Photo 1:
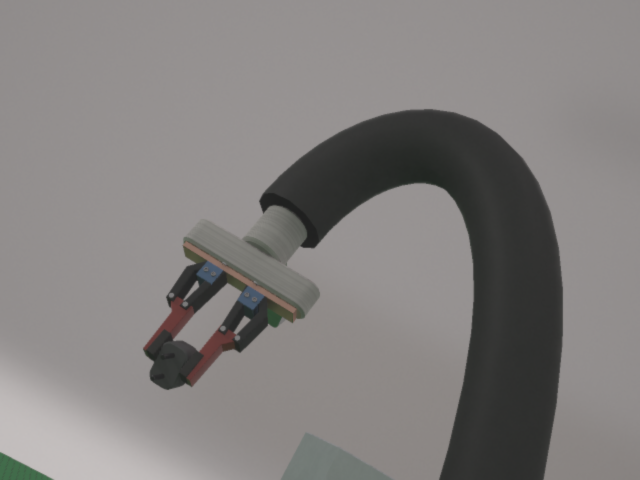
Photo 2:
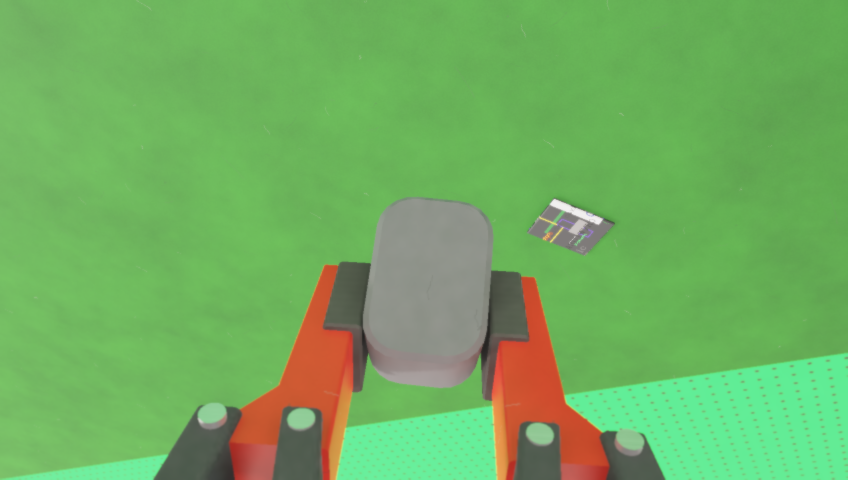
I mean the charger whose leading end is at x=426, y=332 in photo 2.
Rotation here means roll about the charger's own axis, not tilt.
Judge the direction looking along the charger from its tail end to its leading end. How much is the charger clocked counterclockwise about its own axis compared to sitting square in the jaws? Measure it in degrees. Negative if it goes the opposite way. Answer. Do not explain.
-3
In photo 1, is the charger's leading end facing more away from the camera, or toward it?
toward
